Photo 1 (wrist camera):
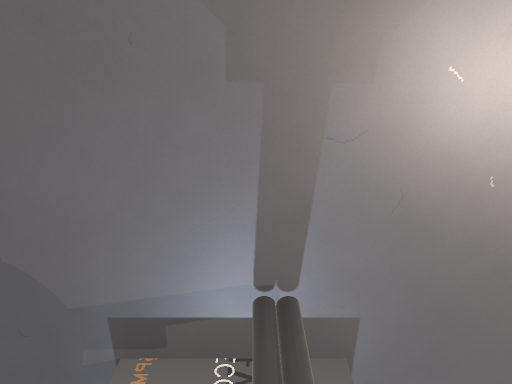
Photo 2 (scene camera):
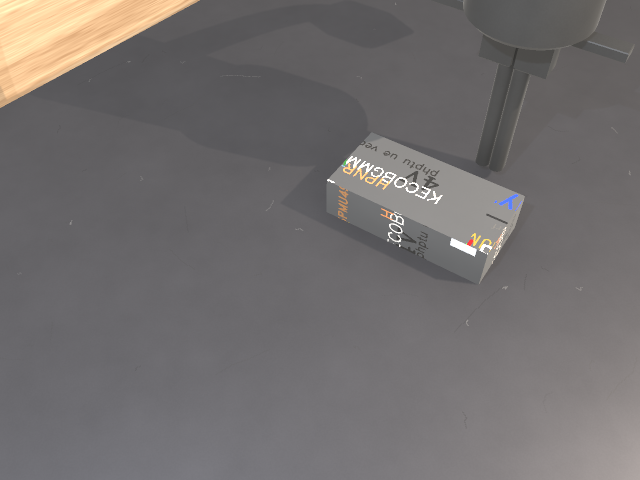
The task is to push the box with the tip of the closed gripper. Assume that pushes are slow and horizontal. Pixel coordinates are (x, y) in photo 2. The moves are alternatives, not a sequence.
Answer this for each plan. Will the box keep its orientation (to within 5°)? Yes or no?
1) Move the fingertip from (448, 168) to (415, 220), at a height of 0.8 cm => Yes
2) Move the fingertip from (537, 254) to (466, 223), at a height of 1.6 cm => Yes
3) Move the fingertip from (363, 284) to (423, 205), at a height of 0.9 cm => Yes
